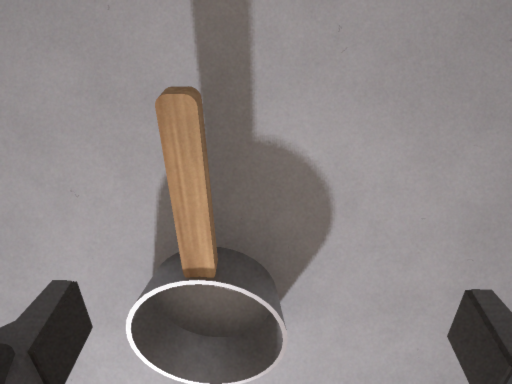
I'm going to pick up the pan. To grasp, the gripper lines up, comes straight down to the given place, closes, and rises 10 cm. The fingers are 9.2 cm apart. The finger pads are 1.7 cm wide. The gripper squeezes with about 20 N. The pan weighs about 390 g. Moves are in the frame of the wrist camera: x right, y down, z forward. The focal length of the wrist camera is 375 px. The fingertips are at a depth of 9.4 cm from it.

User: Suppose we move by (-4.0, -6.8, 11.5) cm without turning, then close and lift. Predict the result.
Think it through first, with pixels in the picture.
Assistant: Open fingertips: (108, 121) and (272, 123)
Their height above the table: 3.0 cm
Way in: clear.
The fingers overlap it by 1.1 cm from their tips.
Width at the pads: 2.1 cm
Once gripped, the pads press on it head-on.
Weight: about 390 g
Center of mass: (210, 301), 15.5 cm horizontally from the middle of where it's gripped
That's more twist than the pads can resist.
Answer: It swings in the fingers, since they grip too far from its center of mass.

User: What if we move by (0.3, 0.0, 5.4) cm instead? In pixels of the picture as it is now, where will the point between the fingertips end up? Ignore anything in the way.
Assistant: (269, 266)

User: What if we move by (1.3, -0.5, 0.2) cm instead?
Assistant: (316, 285)

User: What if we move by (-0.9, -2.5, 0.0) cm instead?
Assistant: (233, 209)

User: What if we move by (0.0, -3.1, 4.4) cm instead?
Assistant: (263, 186)

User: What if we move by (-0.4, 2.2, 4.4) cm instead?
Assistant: (252, 331)

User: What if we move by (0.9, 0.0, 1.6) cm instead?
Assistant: (297, 292)

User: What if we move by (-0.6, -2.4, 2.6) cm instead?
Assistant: (246, 209)
